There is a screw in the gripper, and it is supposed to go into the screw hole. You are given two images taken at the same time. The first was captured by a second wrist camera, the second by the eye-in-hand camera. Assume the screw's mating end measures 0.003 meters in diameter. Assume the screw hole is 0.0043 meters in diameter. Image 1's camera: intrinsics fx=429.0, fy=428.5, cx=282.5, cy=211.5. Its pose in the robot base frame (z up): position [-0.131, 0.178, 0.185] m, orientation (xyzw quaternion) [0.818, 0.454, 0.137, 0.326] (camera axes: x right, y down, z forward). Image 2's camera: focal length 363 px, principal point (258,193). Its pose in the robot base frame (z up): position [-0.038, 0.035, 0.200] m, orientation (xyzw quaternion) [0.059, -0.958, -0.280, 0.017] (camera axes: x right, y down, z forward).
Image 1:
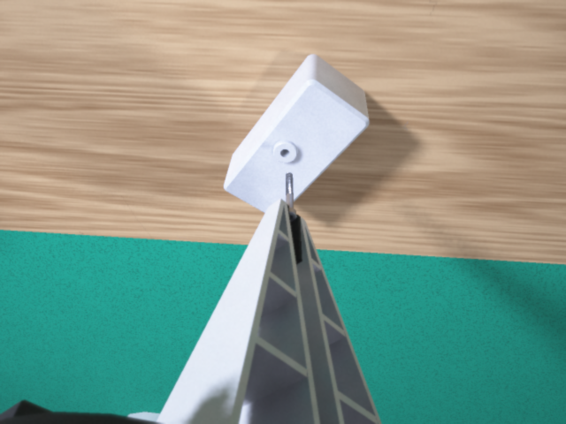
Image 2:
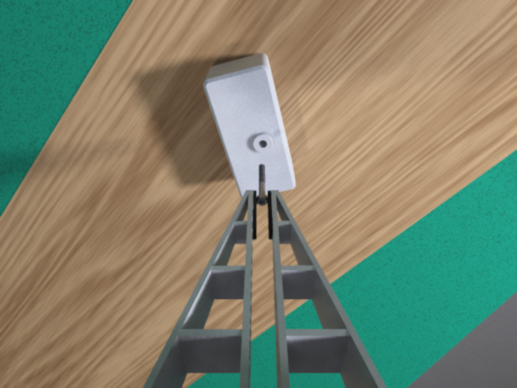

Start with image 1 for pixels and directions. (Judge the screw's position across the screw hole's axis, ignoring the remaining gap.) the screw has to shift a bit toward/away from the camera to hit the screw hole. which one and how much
away, 2 mm

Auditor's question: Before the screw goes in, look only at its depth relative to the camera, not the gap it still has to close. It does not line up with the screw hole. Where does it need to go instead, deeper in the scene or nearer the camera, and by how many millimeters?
Deeper in the scene, 2 mm

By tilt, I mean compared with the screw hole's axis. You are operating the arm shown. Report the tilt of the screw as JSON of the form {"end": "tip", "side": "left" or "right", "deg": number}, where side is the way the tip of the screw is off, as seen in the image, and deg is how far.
{"end": "tip", "side": "left", "deg": 4}

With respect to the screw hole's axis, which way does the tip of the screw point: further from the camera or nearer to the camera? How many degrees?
4 deg further

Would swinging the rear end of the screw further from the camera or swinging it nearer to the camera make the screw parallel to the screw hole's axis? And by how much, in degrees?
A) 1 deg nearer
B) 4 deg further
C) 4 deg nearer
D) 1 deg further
B
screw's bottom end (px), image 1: (289,175)
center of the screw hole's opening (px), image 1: (285,153)
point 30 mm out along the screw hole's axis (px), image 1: (279,197)
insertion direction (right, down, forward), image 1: [0.07, -0.66, 0.75]
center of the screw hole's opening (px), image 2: (262,144)
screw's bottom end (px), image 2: (261,166)
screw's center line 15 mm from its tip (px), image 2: (262,185)
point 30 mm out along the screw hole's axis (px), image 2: (263,172)
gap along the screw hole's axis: 18 mm
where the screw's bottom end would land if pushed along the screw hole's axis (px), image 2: (261,149)
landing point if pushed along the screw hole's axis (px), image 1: (291,150)

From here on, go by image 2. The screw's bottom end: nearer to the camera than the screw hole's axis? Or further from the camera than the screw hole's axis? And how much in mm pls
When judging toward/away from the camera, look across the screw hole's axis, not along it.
3 mm further

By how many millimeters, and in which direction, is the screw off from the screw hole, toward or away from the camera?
3 mm away from the camera

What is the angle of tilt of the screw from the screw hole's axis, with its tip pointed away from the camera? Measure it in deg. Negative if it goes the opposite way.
-5
